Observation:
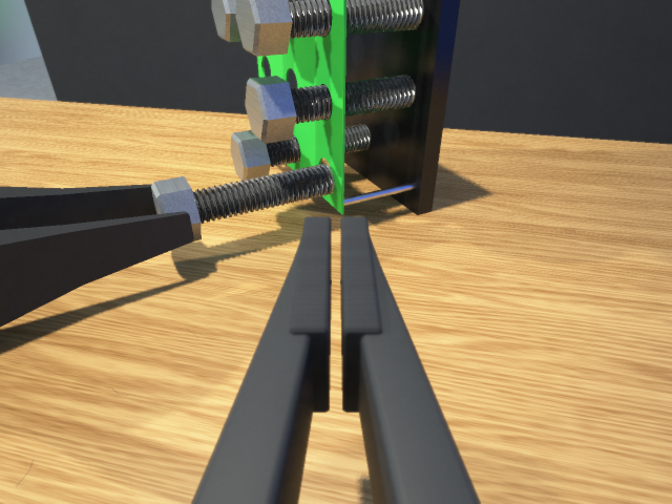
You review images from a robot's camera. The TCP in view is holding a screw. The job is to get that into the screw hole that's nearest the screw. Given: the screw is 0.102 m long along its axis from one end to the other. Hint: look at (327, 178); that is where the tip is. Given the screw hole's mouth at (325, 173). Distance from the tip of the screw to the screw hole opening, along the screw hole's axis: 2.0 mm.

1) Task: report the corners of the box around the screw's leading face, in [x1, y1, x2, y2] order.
[321, 164, 334, 193]
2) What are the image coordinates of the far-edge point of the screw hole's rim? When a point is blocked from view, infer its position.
(319, 175)
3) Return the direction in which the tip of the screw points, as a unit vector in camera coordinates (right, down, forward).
[0.88, -0.26, 0.39]
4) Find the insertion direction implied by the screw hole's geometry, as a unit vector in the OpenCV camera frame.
[0.89, -0.25, 0.38]
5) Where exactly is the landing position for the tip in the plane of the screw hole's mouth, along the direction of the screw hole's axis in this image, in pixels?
(330, 178)
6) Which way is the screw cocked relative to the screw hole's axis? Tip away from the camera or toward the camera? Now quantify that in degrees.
away, 1°
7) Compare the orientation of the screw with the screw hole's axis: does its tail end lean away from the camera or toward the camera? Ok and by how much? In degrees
toward, 1°
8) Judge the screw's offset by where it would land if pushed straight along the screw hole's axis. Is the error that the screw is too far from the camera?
No
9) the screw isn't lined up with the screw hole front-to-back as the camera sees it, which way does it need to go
back, away from the camera
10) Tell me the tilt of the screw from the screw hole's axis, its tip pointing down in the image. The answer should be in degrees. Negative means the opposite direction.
0
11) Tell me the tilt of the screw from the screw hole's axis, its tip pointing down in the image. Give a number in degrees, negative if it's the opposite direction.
0
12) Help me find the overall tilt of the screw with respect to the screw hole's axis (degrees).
1°
